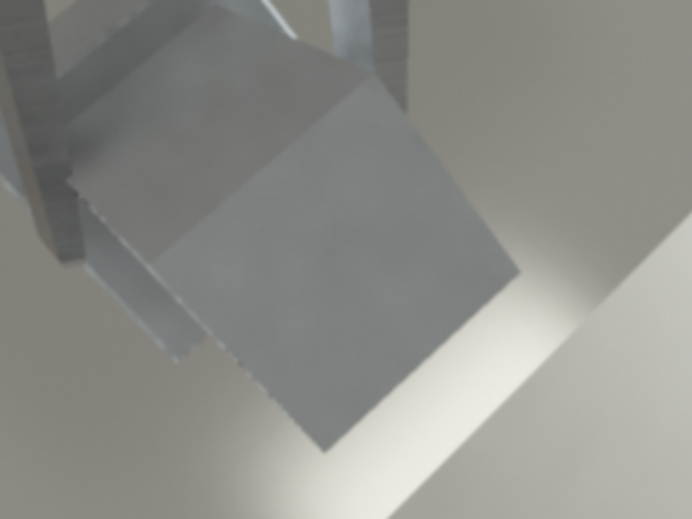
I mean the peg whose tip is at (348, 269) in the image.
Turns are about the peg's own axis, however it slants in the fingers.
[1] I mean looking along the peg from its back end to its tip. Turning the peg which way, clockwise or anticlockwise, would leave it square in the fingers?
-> anticlockwise
